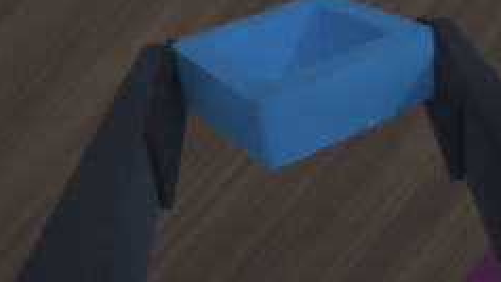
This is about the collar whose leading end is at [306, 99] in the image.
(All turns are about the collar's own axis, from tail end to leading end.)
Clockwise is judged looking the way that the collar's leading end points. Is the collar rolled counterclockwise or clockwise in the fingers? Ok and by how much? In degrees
29° counterclockwise

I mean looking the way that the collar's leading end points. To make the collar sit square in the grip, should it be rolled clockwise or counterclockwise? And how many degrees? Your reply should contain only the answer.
29° clockwise

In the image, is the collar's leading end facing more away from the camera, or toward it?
away

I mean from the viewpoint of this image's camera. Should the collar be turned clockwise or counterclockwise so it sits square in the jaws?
clockwise
